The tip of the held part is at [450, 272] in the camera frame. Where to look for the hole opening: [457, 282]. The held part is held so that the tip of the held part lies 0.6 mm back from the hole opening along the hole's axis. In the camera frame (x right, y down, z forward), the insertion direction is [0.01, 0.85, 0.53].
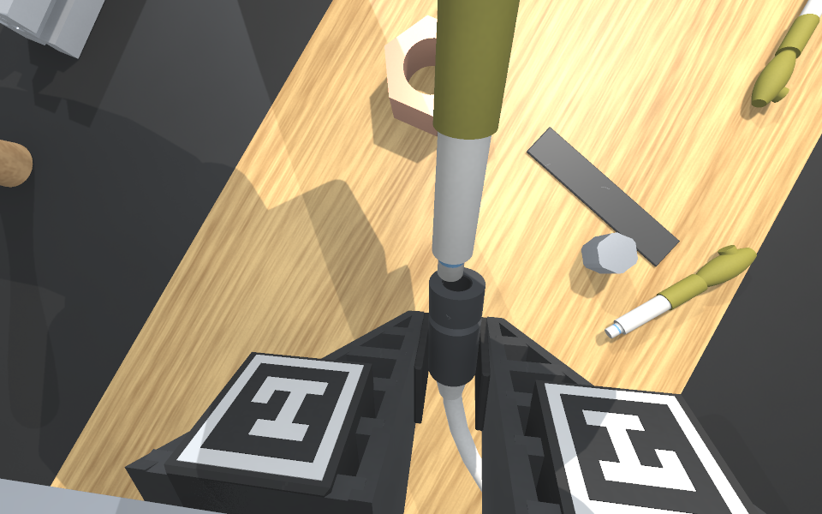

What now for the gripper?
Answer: Swing the held part's back end 2° left and 11° farther from the camera, pivoting on its tip. Move the held part 1.4 mm right and 1.9 mm closer to the camera. Then slide it straight in.
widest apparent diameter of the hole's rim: 28 px
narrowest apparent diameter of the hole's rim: 17 px
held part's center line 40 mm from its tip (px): [476, 14]
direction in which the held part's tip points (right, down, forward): [-0.01, 0.72, 0.69]
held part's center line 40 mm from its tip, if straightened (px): [462, 8]
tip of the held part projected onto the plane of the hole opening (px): [449, 275]
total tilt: 12°
